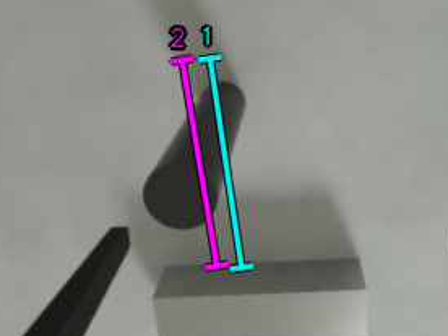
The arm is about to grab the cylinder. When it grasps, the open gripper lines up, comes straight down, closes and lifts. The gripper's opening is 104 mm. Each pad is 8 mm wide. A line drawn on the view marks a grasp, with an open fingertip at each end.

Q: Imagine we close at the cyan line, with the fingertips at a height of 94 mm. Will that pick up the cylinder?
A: No
